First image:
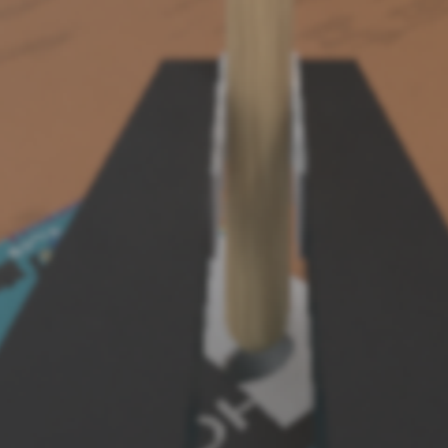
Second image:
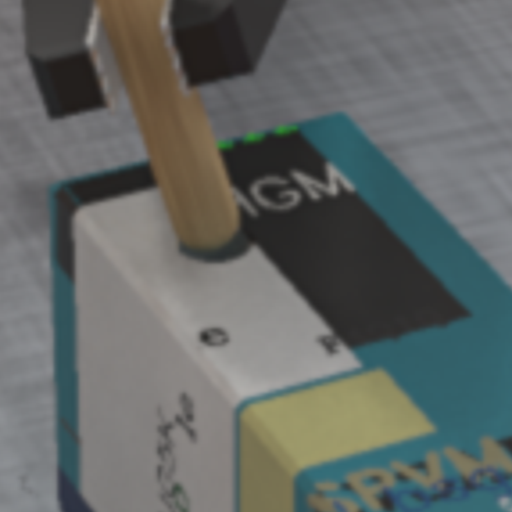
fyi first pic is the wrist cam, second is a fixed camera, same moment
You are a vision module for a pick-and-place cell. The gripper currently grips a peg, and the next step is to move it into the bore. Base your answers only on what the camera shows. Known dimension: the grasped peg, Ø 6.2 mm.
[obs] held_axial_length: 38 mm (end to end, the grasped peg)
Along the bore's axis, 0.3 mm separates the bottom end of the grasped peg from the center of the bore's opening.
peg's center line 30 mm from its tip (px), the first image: (259,25)
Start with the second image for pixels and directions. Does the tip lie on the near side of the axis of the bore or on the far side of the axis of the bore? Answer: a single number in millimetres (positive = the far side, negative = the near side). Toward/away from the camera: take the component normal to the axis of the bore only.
-1
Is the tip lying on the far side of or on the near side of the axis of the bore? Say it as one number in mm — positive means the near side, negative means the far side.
1
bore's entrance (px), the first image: (257,356)
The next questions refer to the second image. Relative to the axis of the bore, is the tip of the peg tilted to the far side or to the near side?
near side
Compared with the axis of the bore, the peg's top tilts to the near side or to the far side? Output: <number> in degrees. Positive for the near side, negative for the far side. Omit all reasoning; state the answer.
-5
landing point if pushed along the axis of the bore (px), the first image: (257,349)
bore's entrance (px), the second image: (214,241)
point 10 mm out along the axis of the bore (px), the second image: (214,146)
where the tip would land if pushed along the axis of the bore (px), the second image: (214,248)
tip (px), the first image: (256,345)
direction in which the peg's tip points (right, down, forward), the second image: [0.26, 0.82, 0.51]
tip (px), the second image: (214,245)
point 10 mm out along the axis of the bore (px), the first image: (227,249)
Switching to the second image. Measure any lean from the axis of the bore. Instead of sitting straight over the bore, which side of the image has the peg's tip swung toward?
Right
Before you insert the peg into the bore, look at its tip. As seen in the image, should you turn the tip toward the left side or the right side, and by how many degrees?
The left side, 16 degrees
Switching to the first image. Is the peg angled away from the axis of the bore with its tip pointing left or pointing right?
left
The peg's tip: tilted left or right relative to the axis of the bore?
left
